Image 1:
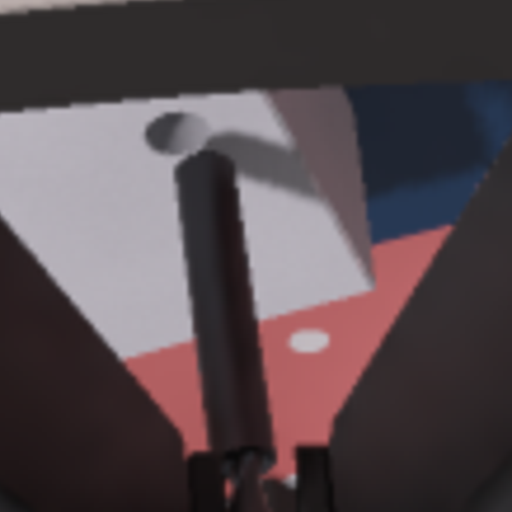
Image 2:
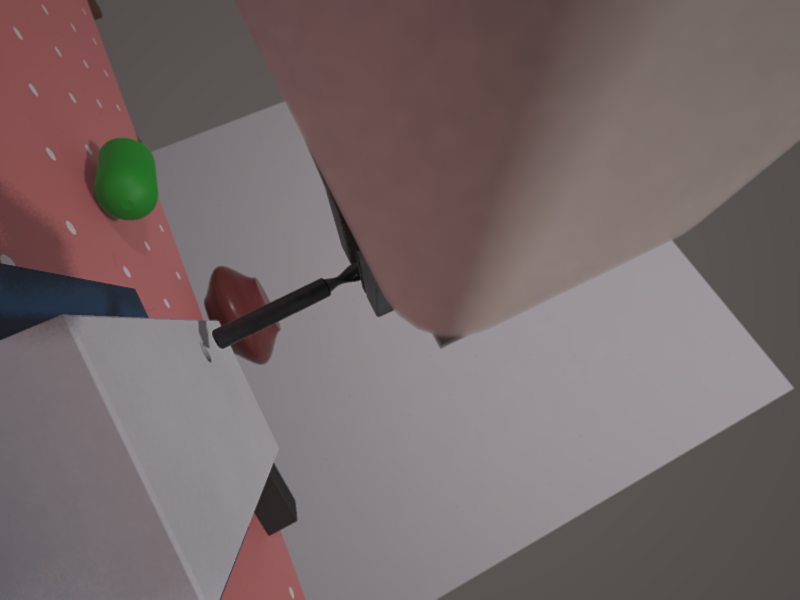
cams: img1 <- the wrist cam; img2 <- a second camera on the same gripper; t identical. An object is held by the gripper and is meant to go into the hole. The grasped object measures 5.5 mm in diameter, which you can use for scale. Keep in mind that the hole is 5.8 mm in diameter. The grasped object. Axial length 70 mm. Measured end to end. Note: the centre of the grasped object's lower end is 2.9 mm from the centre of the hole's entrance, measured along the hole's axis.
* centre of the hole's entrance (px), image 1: (178, 134)
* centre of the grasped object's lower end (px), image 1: (203, 165)
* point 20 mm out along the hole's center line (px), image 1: (188, 311)
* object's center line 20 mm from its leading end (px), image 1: (228, 350)
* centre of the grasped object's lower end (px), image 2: (216, 340)
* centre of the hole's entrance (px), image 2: (205, 351)
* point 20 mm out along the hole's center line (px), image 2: (280, 317)
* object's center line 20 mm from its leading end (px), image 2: (288, 305)
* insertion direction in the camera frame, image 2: [-0.89, 0.42, -0.16]
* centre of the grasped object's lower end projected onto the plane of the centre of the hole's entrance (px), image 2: (205, 345)
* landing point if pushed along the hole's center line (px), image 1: (202, 142)

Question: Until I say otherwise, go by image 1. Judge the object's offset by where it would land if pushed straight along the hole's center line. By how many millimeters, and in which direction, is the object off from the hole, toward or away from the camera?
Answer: 1 mm away from the camera

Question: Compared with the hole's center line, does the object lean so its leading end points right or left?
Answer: left

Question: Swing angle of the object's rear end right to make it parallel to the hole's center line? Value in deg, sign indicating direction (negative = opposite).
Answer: -3.0

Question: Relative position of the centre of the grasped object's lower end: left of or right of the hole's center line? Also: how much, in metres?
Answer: 0.002 m right

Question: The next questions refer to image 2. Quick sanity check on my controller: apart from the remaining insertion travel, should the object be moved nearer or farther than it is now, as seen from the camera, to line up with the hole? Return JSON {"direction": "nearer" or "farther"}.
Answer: {"direction": "nearer"}

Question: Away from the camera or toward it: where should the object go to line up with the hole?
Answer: Toward it
